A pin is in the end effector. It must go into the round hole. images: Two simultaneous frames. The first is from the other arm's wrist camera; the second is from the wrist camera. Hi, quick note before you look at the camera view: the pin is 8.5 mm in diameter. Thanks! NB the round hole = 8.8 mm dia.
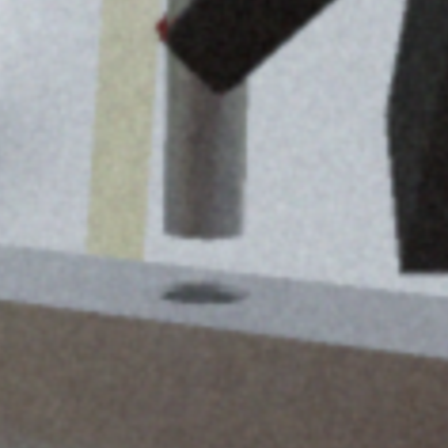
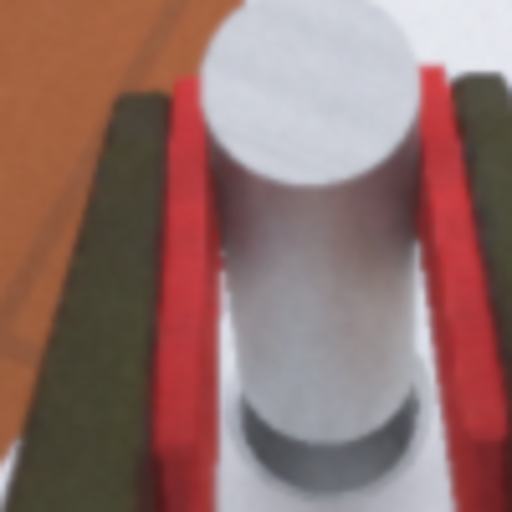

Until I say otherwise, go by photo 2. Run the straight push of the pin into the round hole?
Yes. It's lined up and straight, so guide it straight in.
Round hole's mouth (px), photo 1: (201, 293)
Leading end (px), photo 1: (203, 231)
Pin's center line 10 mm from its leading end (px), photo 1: (205, 136)
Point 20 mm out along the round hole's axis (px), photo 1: (206, 101)
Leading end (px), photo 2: (326, 356)
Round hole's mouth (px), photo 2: (328, 401)
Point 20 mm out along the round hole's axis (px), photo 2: (323, 249)
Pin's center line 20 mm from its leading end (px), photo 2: (316, 192)
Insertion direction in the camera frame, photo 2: [0.02, 0.48, 0.88]
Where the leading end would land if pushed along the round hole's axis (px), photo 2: (327, 401)
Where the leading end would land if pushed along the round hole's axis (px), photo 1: (201, 293)

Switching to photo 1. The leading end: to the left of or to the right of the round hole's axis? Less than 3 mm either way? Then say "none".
none

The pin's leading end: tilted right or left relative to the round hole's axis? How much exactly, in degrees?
0°

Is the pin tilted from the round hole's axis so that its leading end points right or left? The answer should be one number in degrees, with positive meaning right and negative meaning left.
0
